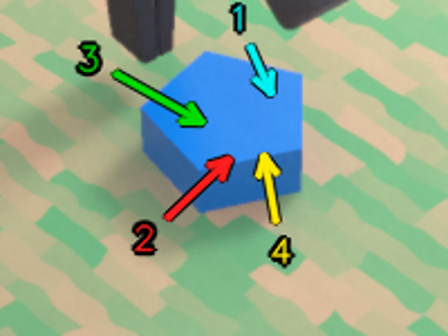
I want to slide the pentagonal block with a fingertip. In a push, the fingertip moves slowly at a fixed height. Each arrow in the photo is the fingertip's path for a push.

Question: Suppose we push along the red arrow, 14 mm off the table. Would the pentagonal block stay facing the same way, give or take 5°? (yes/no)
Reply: no
